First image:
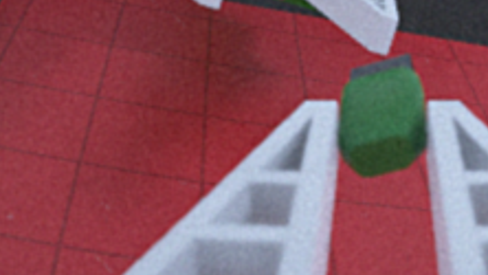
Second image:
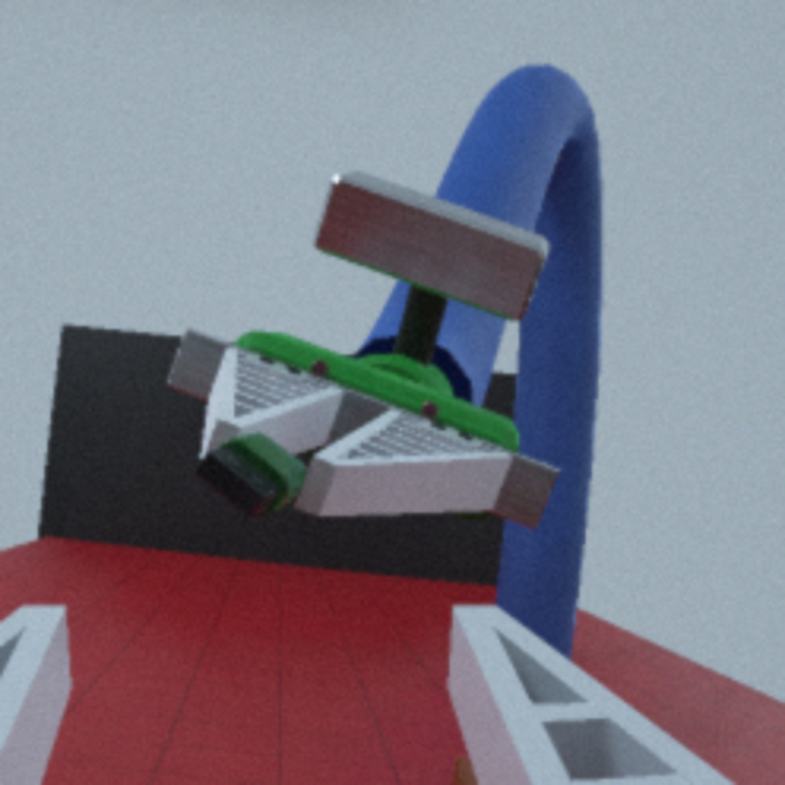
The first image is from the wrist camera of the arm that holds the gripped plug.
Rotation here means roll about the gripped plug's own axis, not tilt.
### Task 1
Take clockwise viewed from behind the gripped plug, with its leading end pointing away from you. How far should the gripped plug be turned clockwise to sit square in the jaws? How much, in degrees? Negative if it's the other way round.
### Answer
16
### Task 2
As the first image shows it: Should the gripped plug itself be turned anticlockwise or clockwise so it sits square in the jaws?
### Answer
Clockwise
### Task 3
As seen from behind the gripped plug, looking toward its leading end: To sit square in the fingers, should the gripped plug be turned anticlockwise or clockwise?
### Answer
Clockwise
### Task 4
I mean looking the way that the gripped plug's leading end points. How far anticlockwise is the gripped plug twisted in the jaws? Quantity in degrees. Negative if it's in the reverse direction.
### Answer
16
